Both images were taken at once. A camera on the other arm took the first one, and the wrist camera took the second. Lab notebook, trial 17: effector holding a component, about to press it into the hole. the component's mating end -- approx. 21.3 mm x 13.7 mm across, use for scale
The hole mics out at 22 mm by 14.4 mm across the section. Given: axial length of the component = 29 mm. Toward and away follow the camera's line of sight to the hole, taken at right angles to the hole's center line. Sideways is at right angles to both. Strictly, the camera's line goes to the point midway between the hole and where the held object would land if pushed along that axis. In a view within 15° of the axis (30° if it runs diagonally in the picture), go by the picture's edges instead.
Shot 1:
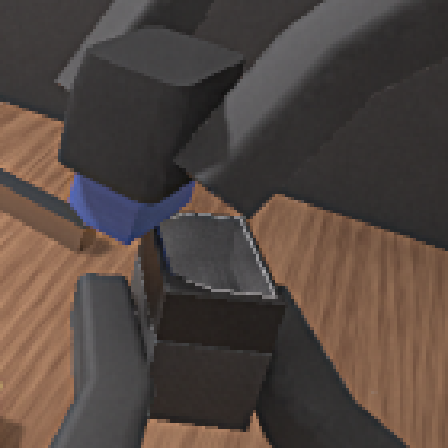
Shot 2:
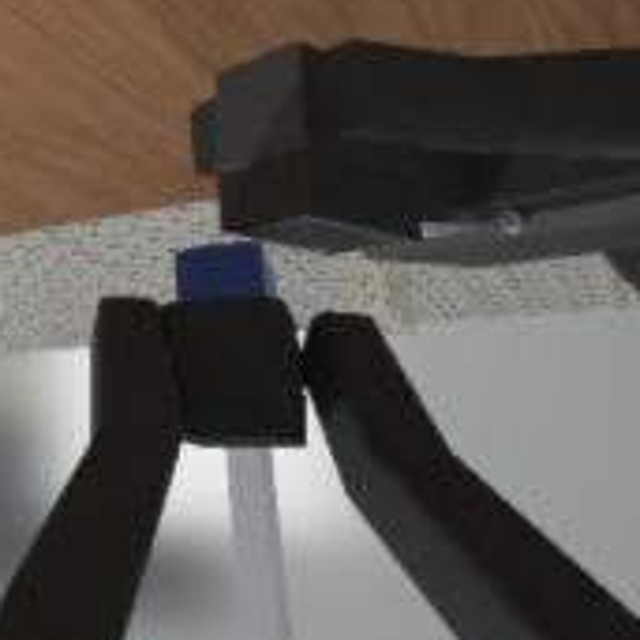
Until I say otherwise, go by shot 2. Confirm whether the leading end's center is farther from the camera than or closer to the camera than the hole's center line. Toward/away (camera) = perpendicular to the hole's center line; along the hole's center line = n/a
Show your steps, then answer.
Shot 2: leading end at (223, 259), hole at (319, 237)
Shot 1: leading end at (124, 206), hole at (209, 250)
Let g be the gap along the axis, d the offset away from shot 2's camera, and s the offset to the right in shot 2
s ≈ -14.7 mm
In shot 2 it looks 3.5 mm out along the axis: 0.98 g + 0.22 d + 0.01 s = 3.5
In shot 1 it looks 3.8 mm out along the axis: 0.85 g - 0.48 d - 0.22 s = 3.8
Solving: g = 2.9 mm, d = 3.9 mm
=> farther
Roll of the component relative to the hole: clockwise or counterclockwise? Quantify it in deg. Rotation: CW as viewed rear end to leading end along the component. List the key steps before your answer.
Across its leading end, its midline runs from (182, 262) to (267, 255)
Matched to the hole, that would run from (194, 267) to (255, 250)
So it's rolled about 37° clockwise
=> 37 deg clockwise
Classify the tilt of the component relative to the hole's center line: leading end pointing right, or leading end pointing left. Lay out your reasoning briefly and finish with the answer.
Leading end at (223, 259)
20 mm back along its center line: (236, 382)
If it were straight, that would be at (227, 382)
The difference has a component of 8.7 px right
At about 6.64 px/mm, that's 8.7 / 6.64 = 1.3 mm
Its rear end leans asin(1.3 / 20) = 4° that way, so its leading end points left
=> left
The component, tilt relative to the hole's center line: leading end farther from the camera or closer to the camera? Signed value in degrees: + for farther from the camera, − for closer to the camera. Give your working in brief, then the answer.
If it were straight, the component would be seen about 79° from end-on
It's seen about 76° from end-on
Its rear end leans 79 - 76 = 3° closer to the camera, so its leading end points farther from the camera
=> 3
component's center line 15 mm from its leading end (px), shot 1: (144, 132)
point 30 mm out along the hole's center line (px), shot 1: (249, 85)
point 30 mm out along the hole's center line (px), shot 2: (332, 436)
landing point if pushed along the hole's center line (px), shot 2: (223, 242)
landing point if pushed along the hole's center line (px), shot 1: (122, 220)
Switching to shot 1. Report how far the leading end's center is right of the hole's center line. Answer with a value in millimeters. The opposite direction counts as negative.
-14.7
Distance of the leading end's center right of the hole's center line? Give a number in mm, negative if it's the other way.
-14.7
